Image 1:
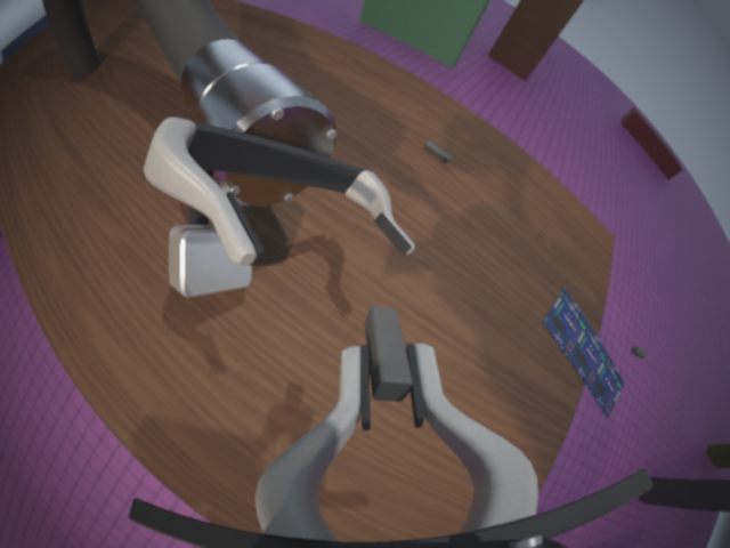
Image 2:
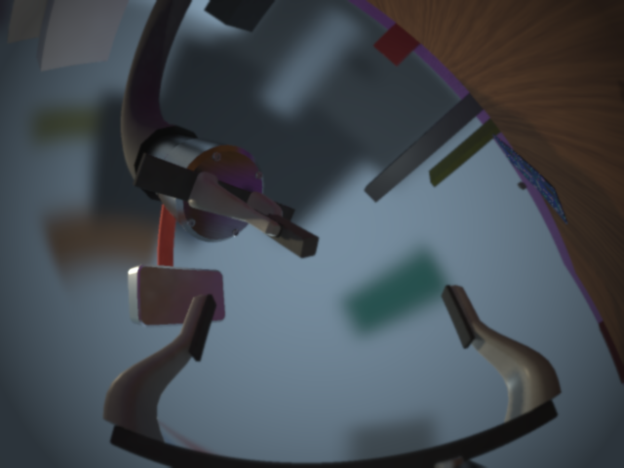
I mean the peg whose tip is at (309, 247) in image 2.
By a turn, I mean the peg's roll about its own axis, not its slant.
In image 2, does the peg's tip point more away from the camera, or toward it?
Toward
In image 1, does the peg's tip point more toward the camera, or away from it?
Away
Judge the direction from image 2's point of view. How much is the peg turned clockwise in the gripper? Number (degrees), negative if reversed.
-19
